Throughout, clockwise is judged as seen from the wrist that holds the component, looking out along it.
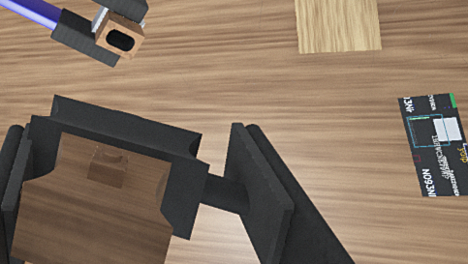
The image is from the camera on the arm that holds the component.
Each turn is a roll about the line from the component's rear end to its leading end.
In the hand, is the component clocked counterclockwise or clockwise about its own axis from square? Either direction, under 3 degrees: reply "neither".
Clockwise
